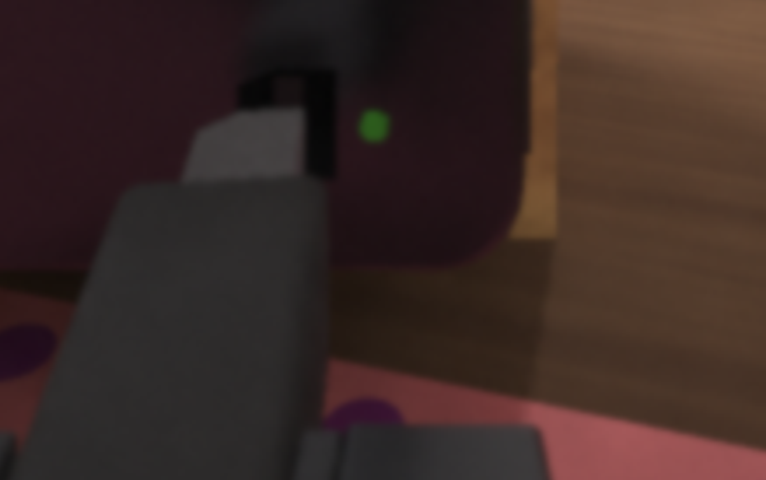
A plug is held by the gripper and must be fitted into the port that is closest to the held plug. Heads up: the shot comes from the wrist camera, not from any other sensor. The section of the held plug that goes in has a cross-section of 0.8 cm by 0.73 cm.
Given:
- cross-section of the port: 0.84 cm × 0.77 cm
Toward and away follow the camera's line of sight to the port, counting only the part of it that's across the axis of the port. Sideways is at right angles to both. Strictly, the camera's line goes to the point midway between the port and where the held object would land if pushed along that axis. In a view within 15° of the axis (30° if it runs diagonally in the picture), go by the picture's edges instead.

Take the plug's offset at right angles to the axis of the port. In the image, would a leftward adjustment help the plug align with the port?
No
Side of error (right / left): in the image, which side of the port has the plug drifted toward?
Left
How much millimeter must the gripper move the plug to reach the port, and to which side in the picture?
1.3 mm to the right
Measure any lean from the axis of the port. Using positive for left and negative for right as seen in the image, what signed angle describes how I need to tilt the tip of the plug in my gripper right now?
-5°
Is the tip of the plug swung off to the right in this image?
No.
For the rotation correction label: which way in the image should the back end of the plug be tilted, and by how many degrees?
Left, 5°
